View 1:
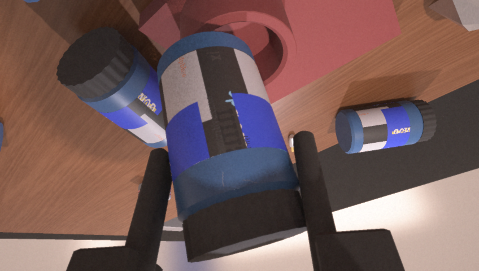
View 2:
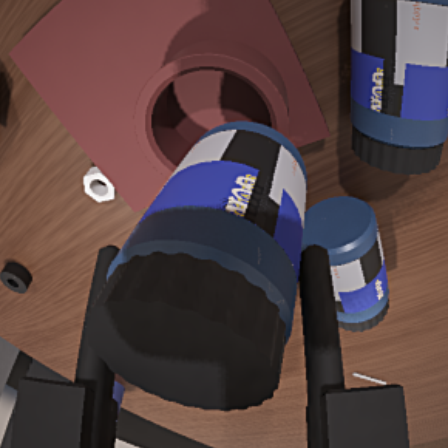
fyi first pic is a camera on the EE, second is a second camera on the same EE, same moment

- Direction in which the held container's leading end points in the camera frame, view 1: [-0.25, -0.86, 0.44]
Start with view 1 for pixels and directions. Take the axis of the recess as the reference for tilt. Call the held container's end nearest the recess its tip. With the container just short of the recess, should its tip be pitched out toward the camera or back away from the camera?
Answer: Back away from the camera
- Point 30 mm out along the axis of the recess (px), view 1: (248, 109)
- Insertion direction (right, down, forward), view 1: [-0.13, -0.86, 0.50]
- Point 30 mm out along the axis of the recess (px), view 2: (193, 171)
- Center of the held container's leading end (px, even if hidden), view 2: (246, 175)
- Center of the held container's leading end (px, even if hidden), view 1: (206, 67)
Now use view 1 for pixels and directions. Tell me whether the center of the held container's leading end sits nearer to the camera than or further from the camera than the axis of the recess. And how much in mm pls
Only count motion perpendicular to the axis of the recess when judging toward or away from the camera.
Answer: 11.1 mm nearer
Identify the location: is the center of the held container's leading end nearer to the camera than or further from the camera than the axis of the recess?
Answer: Nearer
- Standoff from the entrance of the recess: 10.8 mm
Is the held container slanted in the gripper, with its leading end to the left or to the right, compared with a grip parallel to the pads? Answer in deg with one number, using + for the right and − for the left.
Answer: -12
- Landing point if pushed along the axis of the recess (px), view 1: (204, 51)
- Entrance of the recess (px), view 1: (239, 63)
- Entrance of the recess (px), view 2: (209, 130)
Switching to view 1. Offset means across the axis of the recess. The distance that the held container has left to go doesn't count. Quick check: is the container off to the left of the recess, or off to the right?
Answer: It's off to the left.
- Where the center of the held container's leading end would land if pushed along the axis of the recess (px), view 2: (248, 161)
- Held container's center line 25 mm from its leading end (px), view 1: (217, 111)
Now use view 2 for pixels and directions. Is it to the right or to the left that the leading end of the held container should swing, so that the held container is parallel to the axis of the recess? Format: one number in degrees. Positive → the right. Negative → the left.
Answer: -7
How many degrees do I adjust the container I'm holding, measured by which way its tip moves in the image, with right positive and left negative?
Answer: -7°
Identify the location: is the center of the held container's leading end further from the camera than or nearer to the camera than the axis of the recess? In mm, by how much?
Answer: 9.4 mm further
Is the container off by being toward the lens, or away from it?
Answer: Away from the lens, 9.4 mm.
